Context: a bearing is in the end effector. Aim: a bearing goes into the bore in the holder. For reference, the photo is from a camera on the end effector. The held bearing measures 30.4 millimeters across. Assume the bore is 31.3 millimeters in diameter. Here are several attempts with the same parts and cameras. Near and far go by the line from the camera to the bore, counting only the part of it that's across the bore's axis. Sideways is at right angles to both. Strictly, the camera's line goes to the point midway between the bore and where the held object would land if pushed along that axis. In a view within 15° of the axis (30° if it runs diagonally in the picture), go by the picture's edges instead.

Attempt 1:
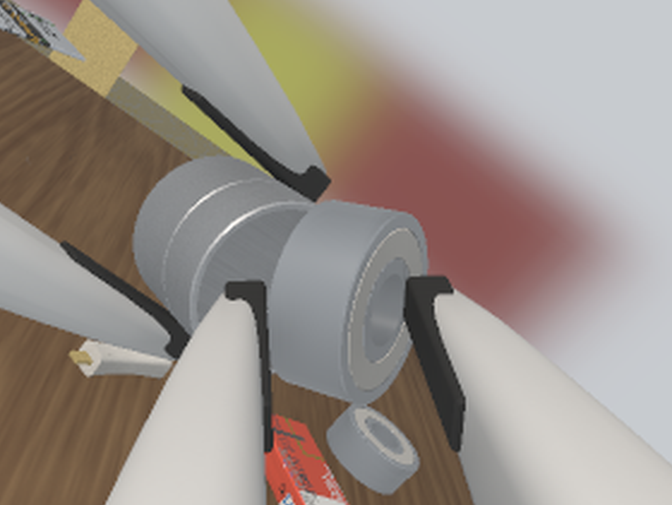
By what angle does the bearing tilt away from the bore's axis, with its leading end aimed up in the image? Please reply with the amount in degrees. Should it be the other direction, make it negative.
-22

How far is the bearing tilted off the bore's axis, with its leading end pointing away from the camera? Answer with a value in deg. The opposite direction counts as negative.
-23

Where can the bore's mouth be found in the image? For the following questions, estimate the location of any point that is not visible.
[277, 292]

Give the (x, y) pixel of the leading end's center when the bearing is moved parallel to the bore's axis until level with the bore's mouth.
[276, 261]

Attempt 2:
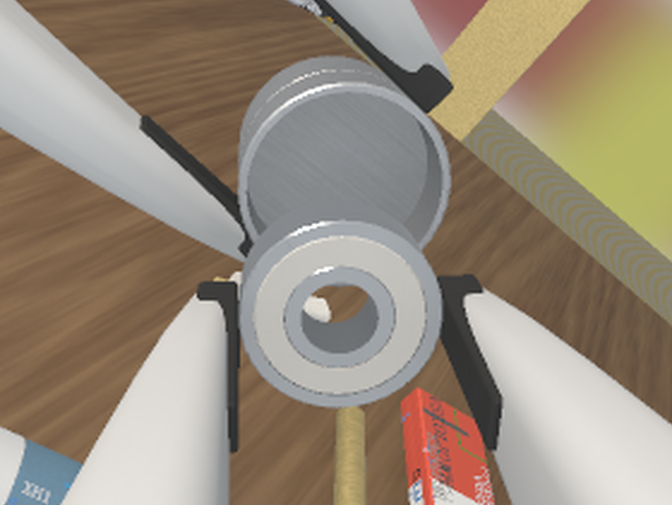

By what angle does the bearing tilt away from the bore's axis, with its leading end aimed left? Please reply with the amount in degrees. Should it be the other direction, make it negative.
0

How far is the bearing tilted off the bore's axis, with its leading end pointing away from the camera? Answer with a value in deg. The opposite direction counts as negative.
+2

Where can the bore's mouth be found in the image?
[343, 190]

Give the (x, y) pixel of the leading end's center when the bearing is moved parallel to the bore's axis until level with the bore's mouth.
[330, 279]

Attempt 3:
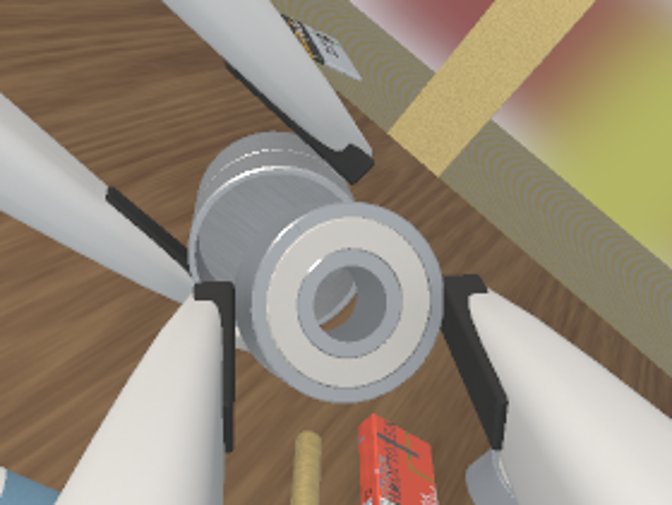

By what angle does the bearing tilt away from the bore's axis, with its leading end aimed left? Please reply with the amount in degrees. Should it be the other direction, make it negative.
+16

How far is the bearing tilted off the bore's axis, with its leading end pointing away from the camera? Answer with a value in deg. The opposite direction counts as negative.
+14

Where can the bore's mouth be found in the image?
[277, 255]

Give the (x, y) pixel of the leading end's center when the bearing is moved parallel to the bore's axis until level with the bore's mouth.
[313, 251]

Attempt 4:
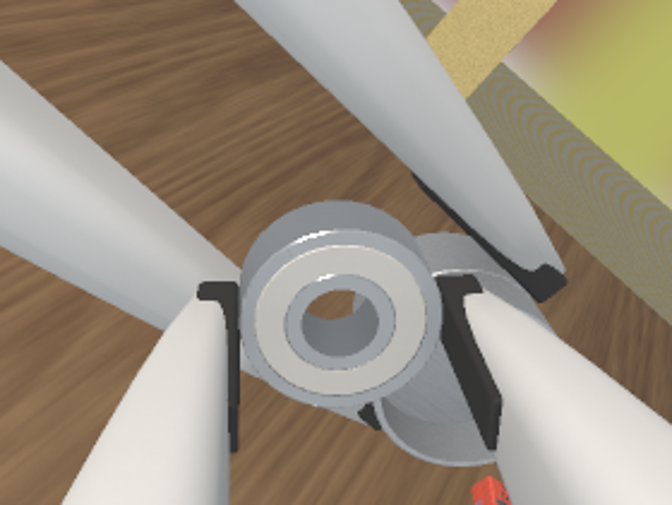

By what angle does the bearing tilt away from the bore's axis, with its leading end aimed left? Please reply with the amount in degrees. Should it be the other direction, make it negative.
0

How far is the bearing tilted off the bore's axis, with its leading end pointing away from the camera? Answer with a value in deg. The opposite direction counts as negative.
0

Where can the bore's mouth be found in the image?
[470, 390]

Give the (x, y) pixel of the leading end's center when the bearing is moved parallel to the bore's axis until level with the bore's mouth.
[330, 279]

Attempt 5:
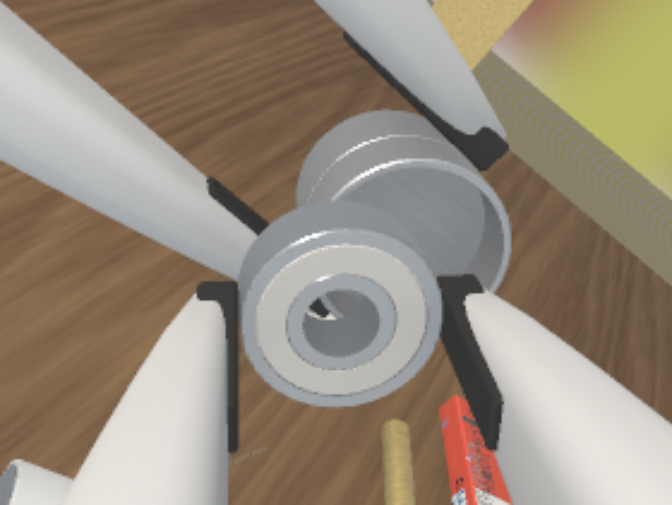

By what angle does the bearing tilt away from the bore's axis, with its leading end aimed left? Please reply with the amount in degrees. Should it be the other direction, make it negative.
+1

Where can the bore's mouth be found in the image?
[409, 255]

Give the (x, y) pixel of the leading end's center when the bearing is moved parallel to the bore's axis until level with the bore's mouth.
[325, 266]

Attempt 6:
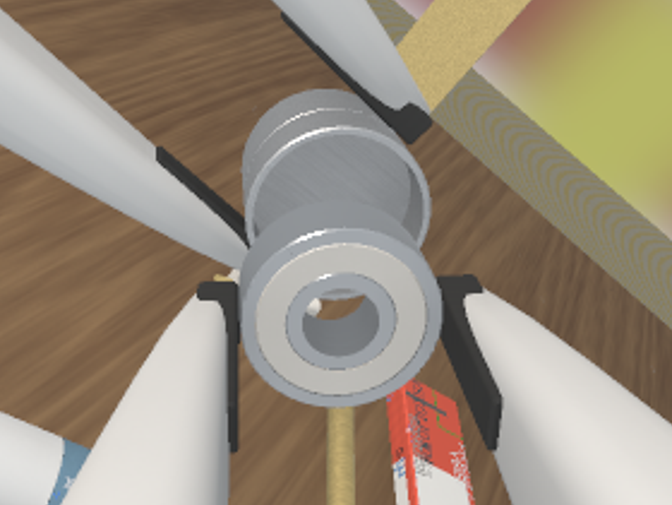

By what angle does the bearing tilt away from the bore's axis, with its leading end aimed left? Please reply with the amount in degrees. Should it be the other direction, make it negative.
0

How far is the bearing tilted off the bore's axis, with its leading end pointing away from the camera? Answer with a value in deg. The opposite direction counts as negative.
0

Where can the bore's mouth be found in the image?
[337, 218]

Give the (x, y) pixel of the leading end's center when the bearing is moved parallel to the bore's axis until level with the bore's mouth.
[317, 238]

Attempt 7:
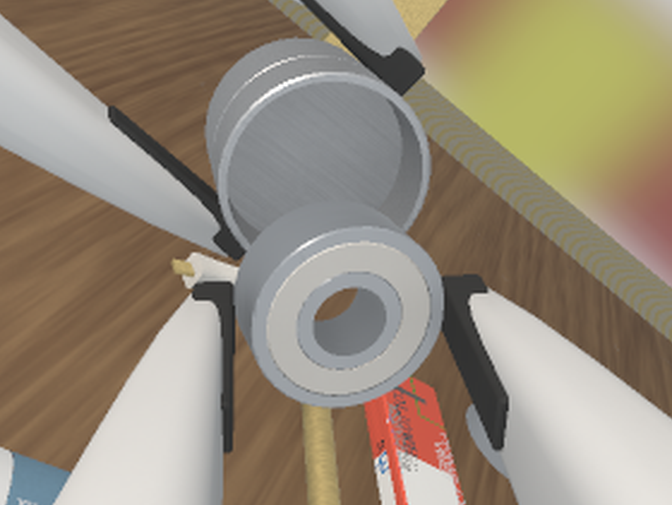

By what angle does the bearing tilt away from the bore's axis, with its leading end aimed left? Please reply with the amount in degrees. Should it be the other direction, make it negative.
+7

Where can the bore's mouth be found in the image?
[324, 180]

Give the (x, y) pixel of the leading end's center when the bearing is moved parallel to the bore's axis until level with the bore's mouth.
[319, 278]

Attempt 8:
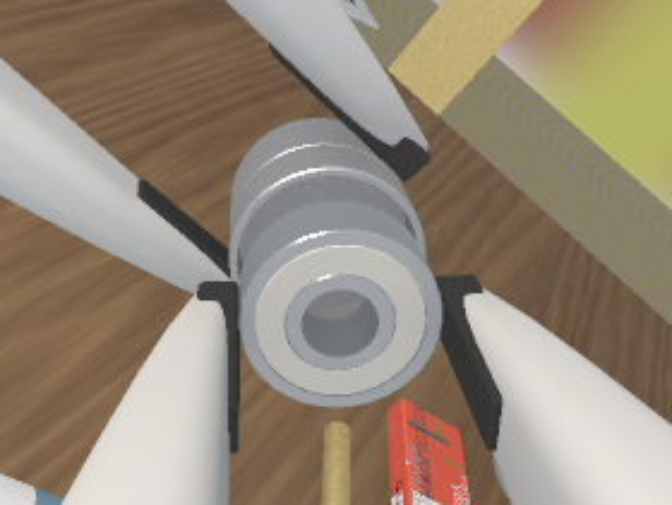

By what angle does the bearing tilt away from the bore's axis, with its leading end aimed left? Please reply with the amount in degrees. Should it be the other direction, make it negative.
0

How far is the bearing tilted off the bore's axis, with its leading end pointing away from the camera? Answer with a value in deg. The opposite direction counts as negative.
0

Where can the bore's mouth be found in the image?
[326, 261]

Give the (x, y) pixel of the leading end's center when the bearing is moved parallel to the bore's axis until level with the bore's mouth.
[326, 261]
